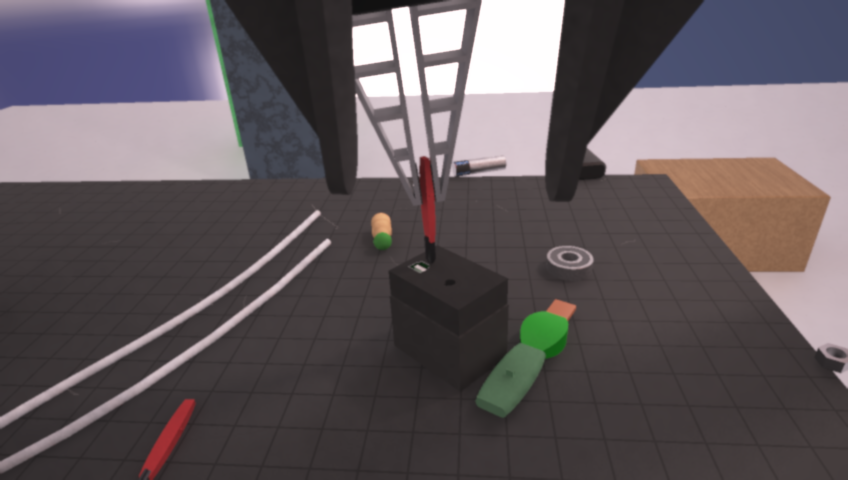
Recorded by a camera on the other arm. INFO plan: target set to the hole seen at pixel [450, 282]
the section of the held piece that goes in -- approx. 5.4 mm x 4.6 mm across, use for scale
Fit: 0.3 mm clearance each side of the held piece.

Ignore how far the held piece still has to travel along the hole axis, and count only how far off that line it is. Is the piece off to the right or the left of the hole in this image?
The left
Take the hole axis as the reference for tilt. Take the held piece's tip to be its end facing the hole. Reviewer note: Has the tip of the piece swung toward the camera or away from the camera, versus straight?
The tip has swung 2° toward the camera.
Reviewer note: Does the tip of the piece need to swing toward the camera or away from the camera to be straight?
The tip needs to swing 2° away from the camera.
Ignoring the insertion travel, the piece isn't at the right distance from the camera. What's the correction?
Bring it closer to the camera.
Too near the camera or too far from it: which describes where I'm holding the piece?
Too far from it.
